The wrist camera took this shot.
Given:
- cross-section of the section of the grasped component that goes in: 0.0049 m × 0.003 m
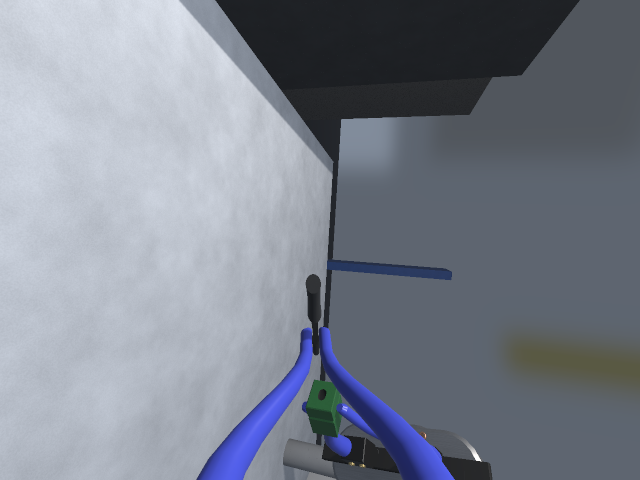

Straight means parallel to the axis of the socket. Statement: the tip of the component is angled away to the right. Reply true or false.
false
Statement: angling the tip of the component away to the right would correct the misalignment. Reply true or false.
true
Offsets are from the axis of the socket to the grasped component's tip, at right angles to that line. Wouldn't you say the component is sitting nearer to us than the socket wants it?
No
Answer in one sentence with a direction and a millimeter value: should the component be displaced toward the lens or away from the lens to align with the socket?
It should be displaced 3 mm toward the lens.
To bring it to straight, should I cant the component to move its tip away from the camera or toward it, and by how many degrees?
Tip toward the camera, 3°
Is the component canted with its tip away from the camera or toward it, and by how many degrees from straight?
Tip away from the camera, 3°
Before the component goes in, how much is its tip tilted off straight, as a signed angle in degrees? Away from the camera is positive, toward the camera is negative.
+3°
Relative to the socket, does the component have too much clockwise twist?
No.
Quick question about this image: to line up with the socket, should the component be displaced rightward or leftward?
It should be displaced leftward.
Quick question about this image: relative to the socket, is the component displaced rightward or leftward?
It's displaced rightward.
